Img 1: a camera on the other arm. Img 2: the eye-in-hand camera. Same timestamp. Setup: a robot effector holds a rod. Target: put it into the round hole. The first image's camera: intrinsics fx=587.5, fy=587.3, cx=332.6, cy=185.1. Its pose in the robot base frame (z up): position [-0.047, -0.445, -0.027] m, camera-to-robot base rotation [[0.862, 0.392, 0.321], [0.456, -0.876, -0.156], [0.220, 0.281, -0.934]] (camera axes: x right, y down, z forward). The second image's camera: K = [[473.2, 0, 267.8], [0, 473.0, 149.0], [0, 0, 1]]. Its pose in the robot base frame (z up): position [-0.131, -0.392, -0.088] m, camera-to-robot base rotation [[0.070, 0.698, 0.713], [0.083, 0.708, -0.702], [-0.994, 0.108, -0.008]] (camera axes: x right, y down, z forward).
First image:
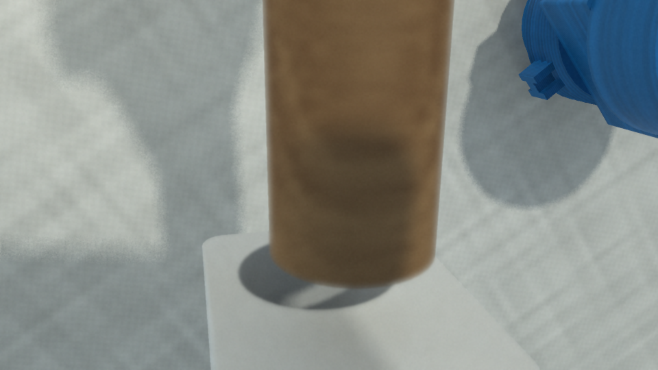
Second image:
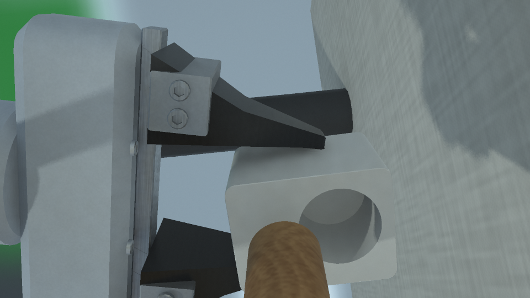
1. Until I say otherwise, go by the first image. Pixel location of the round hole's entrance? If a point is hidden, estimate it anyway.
(318, 268)

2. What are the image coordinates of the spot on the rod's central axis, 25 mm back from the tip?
(357, 34)

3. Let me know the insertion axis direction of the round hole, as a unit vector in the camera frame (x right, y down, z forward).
[-0.01, 0.94, 0.33]

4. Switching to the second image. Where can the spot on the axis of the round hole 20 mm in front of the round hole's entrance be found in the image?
(351, 263)

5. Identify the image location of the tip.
(284, 254)

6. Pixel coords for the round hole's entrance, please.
(340, 227)

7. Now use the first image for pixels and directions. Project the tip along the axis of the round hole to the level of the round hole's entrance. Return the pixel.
(350, 327)

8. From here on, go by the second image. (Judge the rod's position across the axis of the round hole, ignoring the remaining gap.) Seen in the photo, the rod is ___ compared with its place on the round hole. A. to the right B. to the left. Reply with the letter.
B

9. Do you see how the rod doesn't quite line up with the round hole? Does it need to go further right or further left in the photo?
It needs to go further right.

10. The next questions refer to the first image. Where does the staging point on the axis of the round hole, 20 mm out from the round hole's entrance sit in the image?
(318, 141)

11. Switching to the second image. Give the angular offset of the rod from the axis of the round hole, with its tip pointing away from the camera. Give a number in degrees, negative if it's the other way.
0

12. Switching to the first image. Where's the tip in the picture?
(352, 247)

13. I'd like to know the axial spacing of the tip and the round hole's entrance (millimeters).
11.1 mm

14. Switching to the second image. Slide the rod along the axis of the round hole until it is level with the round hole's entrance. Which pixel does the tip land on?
(283, 234)
